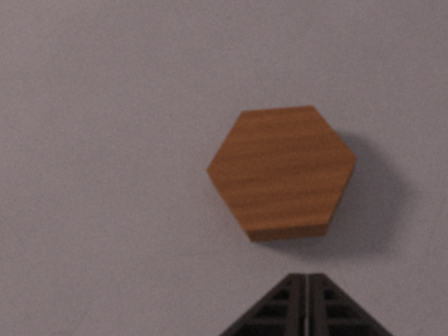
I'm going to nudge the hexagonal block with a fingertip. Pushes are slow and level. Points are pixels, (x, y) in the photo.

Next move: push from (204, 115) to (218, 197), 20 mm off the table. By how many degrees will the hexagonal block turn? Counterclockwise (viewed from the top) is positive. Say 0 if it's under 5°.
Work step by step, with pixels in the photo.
In the photo, it goes mostly down.
The center of mass is at (282, 172). Projected to the push's height, it's at (282, 166).
The push's line passes left of the center of mass.
Pushing down, left of the center of mass, turns it counterclockwise.
Answer: 26
